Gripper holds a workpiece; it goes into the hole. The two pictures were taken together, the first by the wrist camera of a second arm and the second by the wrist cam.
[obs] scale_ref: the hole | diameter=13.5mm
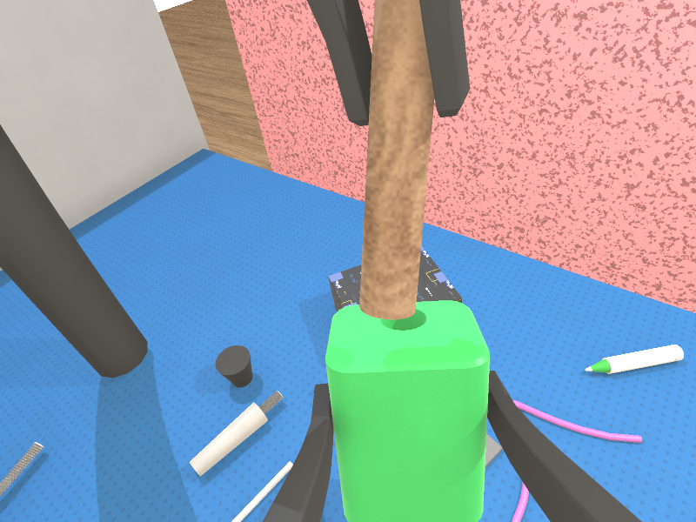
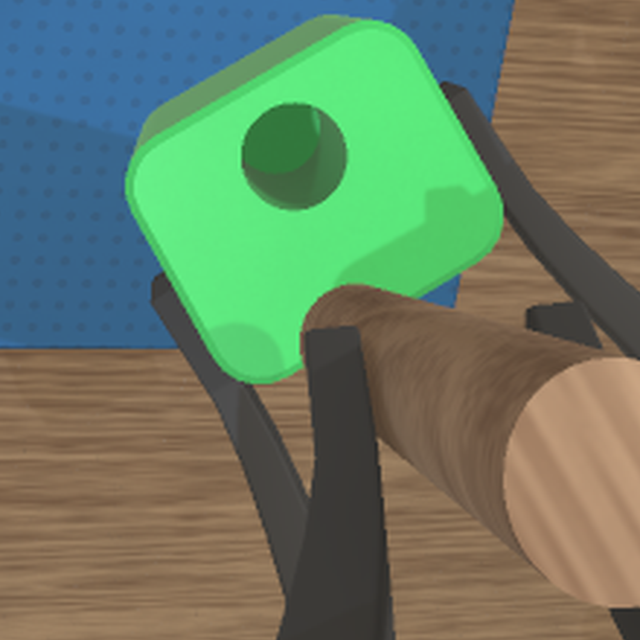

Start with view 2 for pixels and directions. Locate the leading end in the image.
[355, 342]
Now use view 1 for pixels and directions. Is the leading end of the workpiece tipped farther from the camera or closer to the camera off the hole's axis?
Closer
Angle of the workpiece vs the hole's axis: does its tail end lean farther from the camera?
Yes
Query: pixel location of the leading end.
[387, 308]
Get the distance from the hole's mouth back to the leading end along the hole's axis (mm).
14
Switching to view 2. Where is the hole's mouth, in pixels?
[294, 156]
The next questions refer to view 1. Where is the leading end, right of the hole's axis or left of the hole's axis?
Left
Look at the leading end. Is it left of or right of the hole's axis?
Left
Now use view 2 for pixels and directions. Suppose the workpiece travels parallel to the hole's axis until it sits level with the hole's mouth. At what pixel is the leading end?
[342, 315]
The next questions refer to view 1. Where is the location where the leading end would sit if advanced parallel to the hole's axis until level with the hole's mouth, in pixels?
[390, 359]
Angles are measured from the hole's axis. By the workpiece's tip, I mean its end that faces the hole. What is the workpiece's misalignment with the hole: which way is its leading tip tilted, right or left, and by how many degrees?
Left, 7 degrees
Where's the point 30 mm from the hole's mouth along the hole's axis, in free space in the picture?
[399, 218]
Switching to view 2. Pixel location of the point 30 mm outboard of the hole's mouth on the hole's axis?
[314, 187]
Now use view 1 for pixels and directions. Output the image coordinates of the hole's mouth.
[403, 318]
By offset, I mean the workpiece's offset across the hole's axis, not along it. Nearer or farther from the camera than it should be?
nearer
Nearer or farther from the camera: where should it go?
farther
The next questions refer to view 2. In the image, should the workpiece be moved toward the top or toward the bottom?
Top
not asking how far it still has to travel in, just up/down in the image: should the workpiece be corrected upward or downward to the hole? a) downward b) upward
b
